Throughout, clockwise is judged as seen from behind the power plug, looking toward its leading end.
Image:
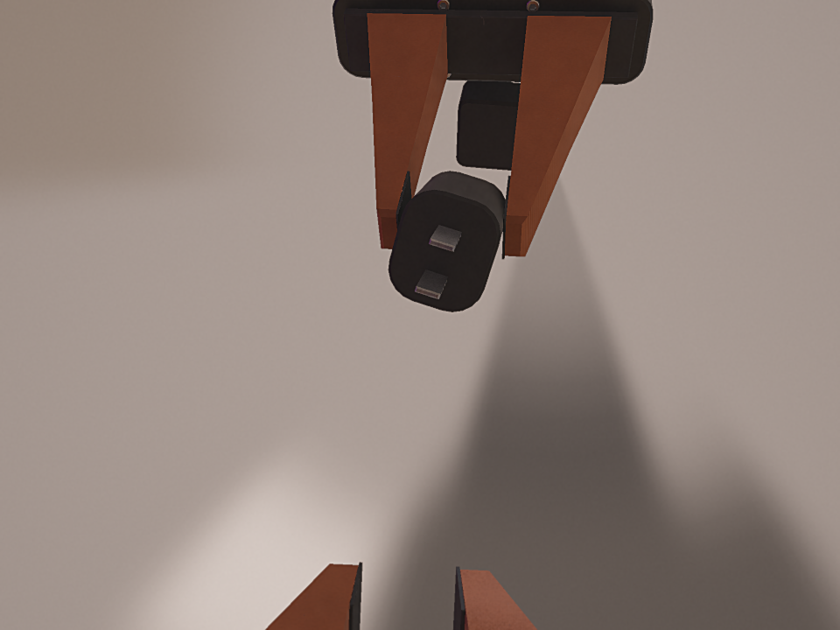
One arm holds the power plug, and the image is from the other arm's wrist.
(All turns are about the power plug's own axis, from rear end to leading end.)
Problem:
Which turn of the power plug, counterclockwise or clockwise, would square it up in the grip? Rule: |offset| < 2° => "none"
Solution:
clockwise
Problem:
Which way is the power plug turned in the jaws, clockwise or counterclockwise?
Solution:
counterclockwise
